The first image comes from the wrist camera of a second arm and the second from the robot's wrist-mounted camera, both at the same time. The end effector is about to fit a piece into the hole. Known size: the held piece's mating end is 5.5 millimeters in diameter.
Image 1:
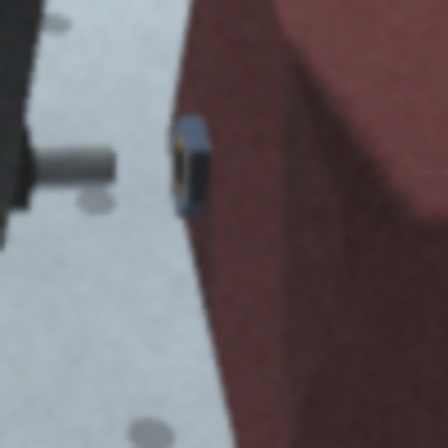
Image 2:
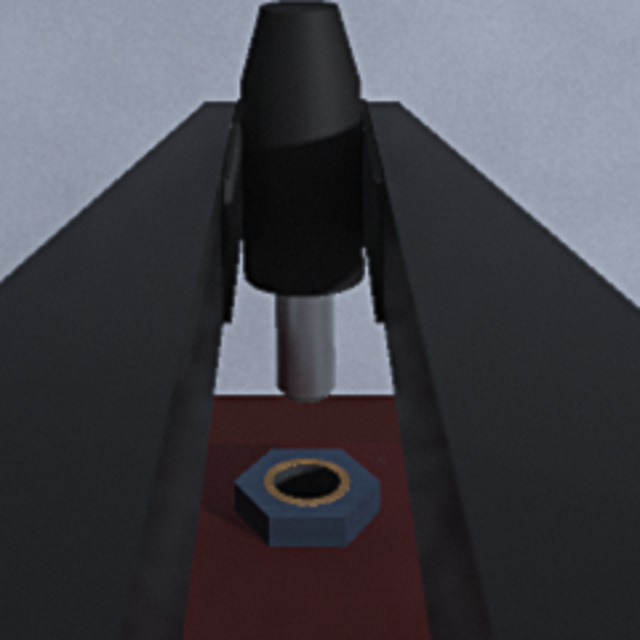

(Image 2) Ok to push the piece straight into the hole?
Yes. It's lined up and straight, so slide it straight in.

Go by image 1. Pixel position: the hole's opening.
[179, 168]

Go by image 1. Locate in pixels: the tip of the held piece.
[115, 168]

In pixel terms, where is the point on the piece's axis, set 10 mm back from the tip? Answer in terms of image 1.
[36, 168]

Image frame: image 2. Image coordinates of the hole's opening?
[306, 481]

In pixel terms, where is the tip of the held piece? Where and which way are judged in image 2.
[306, 393]

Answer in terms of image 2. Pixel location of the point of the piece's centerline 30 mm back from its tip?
[300, 67]

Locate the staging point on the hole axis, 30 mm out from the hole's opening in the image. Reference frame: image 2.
[302, 156]

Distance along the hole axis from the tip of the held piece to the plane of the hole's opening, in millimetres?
8 mm

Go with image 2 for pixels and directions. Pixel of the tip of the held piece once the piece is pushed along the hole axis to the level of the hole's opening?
[307, 481]

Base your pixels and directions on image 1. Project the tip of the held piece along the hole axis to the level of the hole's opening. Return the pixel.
[179, 168]
